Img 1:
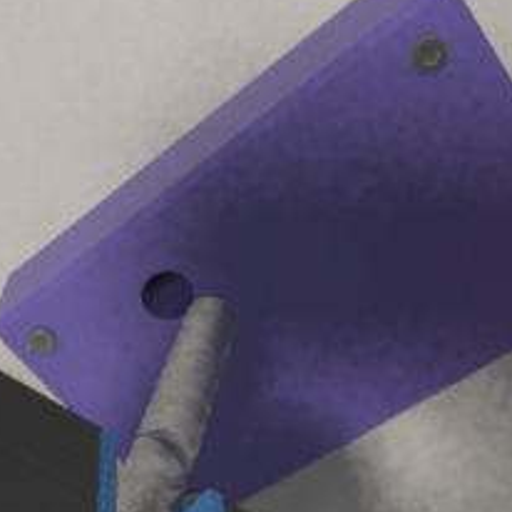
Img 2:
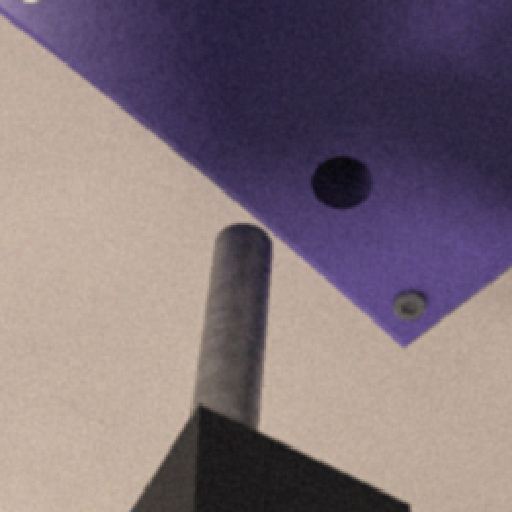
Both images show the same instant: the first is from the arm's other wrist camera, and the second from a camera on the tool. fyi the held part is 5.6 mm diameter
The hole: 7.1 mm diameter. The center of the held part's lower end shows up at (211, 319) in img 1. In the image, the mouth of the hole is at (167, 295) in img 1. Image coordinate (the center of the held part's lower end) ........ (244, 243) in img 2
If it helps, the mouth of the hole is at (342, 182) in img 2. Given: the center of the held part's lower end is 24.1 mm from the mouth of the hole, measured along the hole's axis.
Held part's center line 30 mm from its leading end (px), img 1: (156, 472)
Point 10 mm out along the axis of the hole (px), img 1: (162, 334)
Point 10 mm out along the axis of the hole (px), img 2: (346, 222)
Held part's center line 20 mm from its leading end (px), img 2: (228, 387)
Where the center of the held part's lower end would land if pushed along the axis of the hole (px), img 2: (249, 142)
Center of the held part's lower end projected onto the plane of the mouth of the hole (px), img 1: (217, 224)

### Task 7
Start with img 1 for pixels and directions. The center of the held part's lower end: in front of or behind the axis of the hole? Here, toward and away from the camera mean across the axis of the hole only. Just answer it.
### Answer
In front

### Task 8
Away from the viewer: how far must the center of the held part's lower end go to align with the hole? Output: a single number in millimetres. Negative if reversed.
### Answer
10.4

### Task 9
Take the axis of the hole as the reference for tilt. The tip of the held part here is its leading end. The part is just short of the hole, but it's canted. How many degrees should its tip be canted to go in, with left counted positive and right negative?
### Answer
+7°

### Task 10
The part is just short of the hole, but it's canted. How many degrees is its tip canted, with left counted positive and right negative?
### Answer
-7°

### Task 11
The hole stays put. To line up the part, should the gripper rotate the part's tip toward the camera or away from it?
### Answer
Rotate the tip 3° toward the camera.

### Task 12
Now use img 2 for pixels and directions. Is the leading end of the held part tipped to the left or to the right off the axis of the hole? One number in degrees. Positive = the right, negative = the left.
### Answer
3

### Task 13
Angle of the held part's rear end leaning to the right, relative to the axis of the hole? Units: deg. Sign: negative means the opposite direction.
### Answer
-3
